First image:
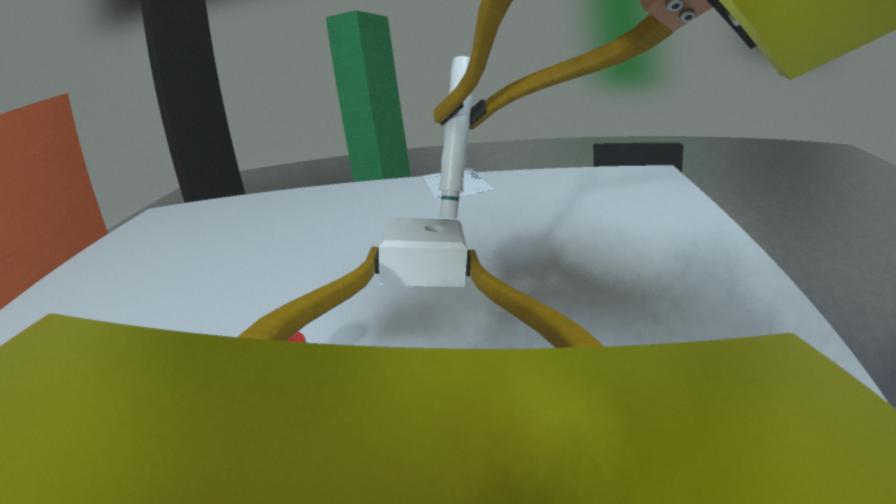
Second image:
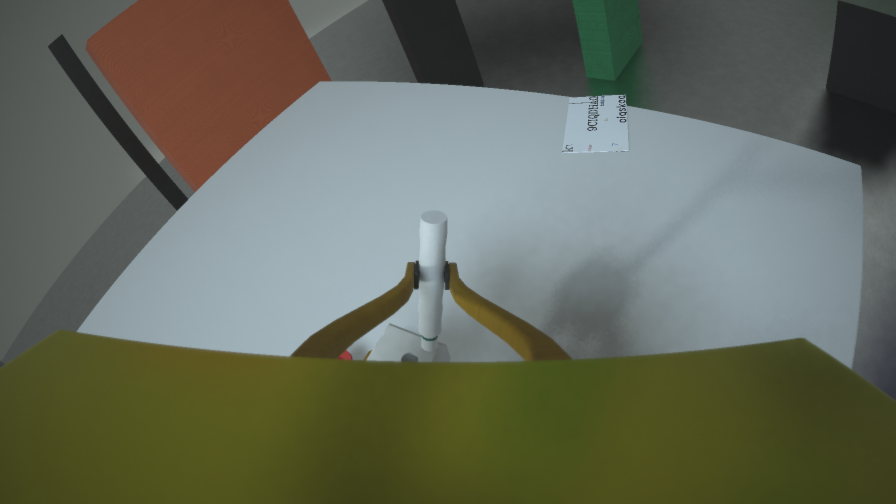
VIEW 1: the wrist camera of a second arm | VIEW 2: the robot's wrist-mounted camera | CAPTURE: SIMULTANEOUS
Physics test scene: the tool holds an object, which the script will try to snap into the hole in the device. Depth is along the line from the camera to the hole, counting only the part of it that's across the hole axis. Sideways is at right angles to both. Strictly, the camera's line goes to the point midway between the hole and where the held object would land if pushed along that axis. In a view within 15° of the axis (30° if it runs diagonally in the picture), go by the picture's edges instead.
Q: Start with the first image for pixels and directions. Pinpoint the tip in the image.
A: [448, 217]
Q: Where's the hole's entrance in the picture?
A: [434, 228]
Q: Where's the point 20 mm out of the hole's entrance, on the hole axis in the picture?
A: [437, 175]
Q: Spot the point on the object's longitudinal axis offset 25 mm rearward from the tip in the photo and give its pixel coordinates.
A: [454, 154]
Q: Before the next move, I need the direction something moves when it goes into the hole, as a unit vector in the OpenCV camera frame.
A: [-0.05, 0.93, 0.37]
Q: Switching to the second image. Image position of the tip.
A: [429, 345]
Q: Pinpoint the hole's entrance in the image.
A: [409, 360]
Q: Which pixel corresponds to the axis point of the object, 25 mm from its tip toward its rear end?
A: [430, 303]
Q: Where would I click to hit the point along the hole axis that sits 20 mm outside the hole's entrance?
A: [398, 337]
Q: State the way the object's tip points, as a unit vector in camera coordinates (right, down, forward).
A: [-0.05, 0.81, 0.59]
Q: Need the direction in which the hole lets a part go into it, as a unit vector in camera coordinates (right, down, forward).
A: [0.14, 0.64, 0.75]
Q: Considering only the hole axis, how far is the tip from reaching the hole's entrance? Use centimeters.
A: 0.15 cm
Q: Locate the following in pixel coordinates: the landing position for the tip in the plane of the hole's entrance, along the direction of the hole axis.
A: [429, 347]
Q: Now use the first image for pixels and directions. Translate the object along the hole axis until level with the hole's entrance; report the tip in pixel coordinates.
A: [448, 221]
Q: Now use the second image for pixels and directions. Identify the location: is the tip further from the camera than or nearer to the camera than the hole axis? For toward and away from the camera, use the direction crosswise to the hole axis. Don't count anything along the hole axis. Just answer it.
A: further
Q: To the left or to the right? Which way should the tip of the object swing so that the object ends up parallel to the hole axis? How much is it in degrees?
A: right, 15 degrees
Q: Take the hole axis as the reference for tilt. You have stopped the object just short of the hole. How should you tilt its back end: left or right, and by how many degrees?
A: Left, 15°
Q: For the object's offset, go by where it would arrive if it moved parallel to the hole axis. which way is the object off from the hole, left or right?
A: right
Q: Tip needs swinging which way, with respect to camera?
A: Away from the camera.
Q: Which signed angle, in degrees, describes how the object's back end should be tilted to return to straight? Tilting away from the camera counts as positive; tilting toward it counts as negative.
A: -9°
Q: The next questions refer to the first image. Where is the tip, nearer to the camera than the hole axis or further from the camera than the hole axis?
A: further
